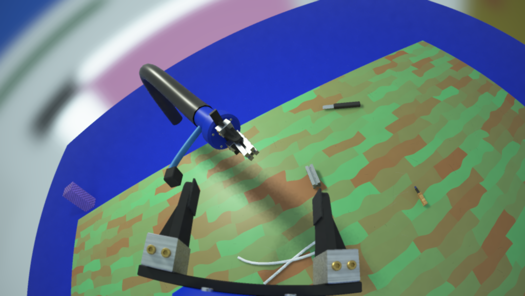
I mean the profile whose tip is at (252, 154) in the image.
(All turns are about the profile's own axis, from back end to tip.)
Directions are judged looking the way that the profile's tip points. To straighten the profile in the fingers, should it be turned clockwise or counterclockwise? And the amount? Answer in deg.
counterclockwise, 15°

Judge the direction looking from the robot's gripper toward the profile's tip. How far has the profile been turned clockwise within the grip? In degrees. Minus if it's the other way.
15

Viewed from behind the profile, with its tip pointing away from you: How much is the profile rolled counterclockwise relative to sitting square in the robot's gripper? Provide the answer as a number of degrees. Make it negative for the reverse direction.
-15
